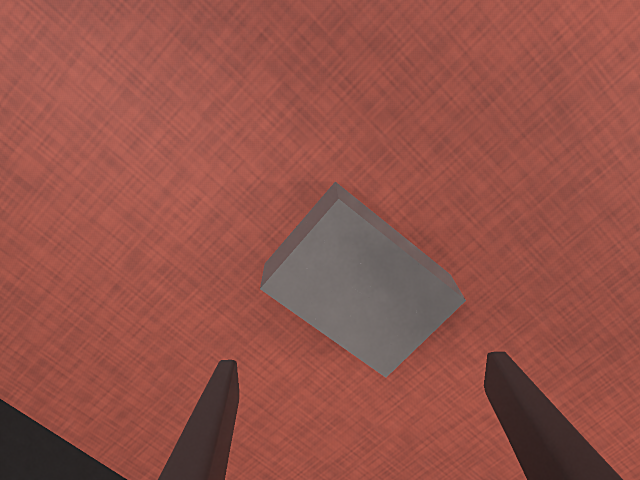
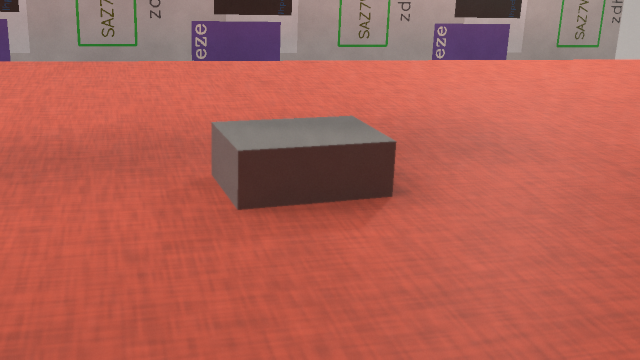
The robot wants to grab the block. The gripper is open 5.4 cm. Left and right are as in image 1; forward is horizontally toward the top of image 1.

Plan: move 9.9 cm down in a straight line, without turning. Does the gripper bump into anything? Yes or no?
No
